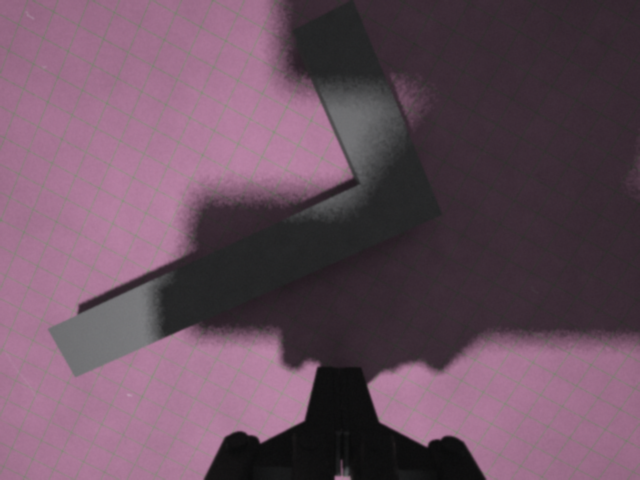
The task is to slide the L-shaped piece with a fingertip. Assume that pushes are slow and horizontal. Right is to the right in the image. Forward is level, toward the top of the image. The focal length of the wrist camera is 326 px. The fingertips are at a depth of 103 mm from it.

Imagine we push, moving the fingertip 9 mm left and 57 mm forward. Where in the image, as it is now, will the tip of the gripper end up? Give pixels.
(310, 202)

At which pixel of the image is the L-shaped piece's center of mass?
(270, 227)

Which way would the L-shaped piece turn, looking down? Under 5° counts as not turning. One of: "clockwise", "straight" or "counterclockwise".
counterclockwise
